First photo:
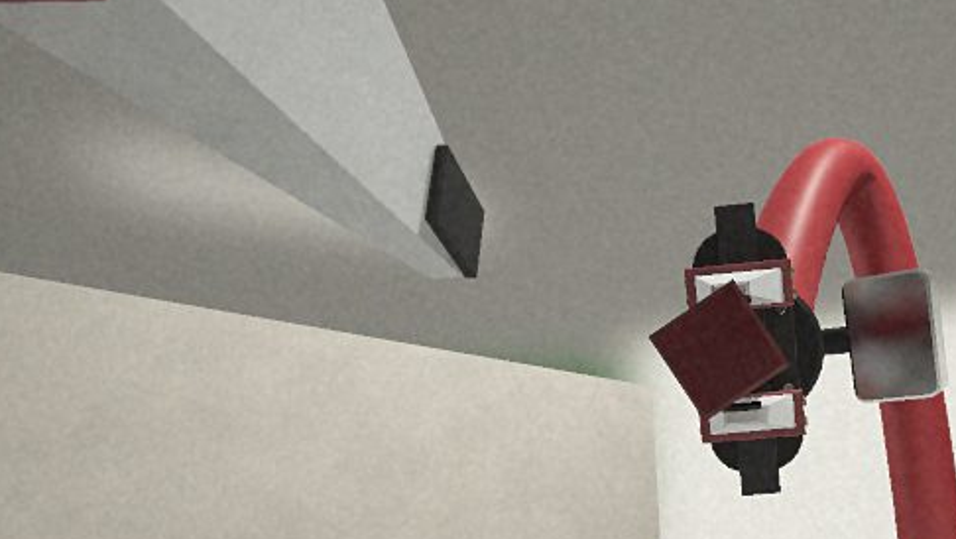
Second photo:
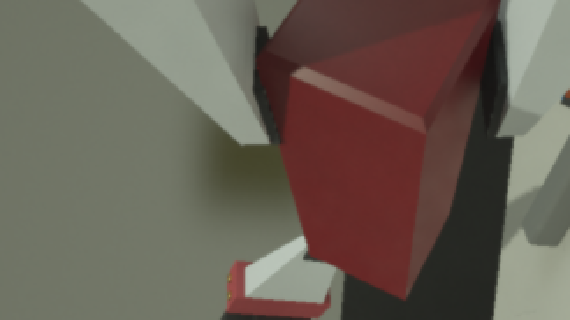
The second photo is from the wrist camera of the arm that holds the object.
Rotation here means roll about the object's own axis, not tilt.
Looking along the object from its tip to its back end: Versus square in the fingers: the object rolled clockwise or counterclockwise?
counterclockwise
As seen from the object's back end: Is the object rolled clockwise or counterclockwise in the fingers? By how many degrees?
28° clockwise
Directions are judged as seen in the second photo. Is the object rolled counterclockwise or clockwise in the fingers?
clockwise
